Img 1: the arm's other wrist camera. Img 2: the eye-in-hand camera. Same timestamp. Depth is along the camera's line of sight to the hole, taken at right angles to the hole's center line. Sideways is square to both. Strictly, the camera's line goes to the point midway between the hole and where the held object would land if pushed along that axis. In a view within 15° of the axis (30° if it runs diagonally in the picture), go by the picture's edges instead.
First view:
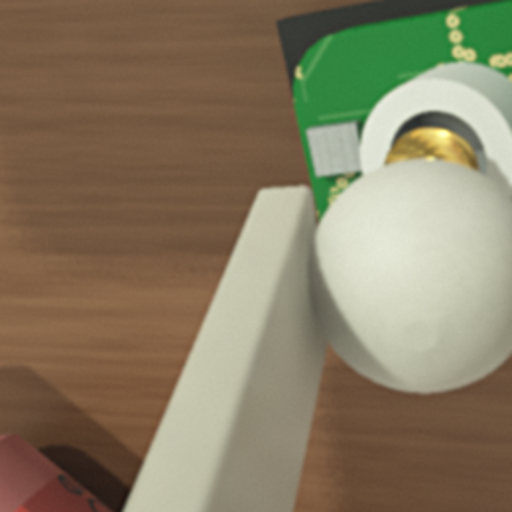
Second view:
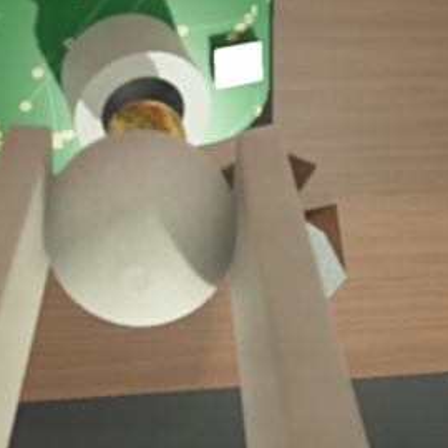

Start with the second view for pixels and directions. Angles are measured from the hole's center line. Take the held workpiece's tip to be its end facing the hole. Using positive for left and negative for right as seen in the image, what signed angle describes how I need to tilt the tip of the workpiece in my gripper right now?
11°

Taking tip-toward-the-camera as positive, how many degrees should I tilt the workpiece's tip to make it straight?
14 degrees

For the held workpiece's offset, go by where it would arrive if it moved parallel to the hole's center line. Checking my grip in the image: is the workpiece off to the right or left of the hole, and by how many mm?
Left, 1 mm

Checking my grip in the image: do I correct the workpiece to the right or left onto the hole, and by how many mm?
Right, 1 mm

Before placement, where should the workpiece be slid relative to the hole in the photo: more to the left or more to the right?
It should be slid more to the right.
